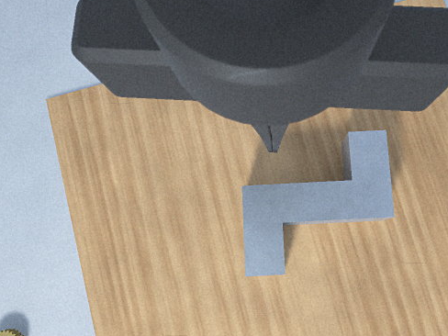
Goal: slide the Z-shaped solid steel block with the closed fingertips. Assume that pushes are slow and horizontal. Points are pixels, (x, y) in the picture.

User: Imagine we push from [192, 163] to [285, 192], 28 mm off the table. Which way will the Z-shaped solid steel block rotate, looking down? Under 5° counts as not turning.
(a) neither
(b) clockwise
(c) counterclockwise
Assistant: c
